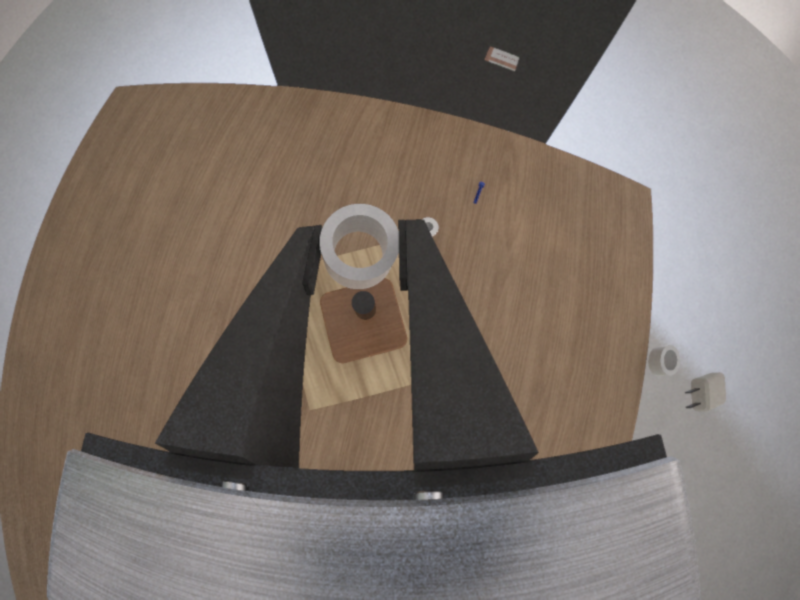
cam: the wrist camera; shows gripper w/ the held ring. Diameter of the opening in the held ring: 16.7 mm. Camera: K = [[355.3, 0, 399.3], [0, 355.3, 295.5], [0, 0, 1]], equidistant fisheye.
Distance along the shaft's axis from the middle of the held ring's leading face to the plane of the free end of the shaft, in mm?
Can't tell exactly when looking along the axis: roughly 74 to 96 mm. A look from the side would settle it.
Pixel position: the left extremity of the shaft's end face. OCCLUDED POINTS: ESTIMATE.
(351, 302)
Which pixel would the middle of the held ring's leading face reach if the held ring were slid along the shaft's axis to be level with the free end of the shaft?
(370, 302)
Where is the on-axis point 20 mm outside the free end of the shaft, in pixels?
(360, 295)
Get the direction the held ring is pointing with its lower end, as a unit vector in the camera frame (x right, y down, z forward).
[-0.15, 0.14, 0.98]
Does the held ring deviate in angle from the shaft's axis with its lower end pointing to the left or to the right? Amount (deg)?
7° left
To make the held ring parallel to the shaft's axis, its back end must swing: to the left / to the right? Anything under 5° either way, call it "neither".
Left
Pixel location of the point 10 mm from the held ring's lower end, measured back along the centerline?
(359, 246)
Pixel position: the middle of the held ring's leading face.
(358, 254)
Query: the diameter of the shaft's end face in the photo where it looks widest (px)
24
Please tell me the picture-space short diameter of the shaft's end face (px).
23
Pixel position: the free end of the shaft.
(363, 302)
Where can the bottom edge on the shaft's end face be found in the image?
(362, 314)
